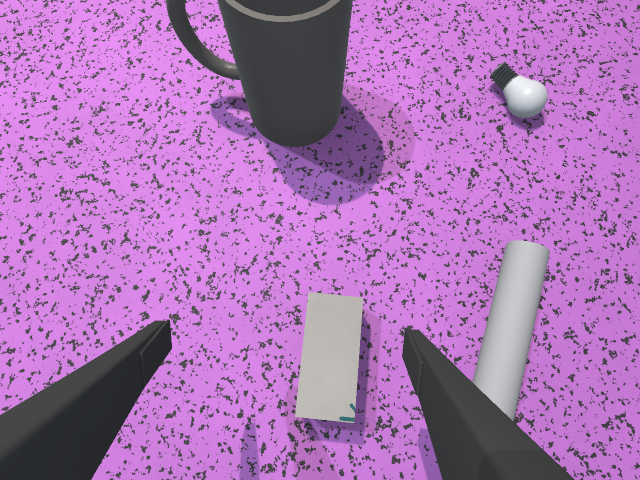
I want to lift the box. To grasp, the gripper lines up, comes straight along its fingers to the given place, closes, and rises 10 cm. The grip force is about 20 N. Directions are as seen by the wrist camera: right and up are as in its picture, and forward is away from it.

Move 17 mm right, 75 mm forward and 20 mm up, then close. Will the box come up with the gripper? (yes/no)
no

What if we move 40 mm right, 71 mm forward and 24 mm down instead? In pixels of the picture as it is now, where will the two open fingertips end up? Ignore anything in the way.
(293, 344) and (447, 350)

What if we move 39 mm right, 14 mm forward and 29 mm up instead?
(282, 254) and (492, 261)

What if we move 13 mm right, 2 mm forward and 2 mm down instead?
(207, 337) and (435, 345)

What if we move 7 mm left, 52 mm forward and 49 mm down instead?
(197, 404) and (366, 410)
